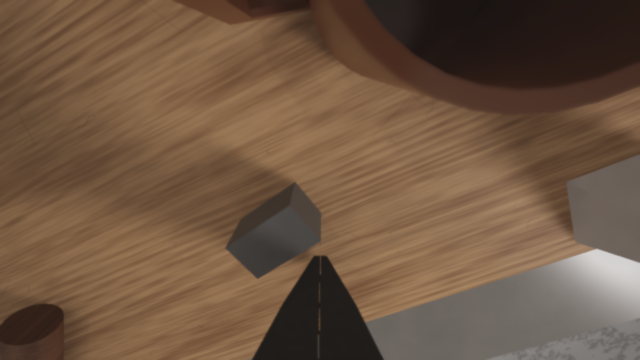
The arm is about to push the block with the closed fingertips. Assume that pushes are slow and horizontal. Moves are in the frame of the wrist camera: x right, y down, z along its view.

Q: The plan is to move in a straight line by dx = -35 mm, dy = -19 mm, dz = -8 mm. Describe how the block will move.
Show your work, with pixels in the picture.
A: The push goes from [320, 265] to [254, 233].
In the picture, it goes mostly left.
The center of mass is at [276, 229]. Projected to the push's height, it's at [279, 221].
The push's line passes below the center of mass.
Pushing left, below the center of mass, turns it clockwise.
Answer: It slides, and turns clockwise by about 40° (seen from above).

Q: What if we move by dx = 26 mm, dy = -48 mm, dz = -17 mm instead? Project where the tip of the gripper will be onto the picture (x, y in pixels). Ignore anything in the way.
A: [372, 178]
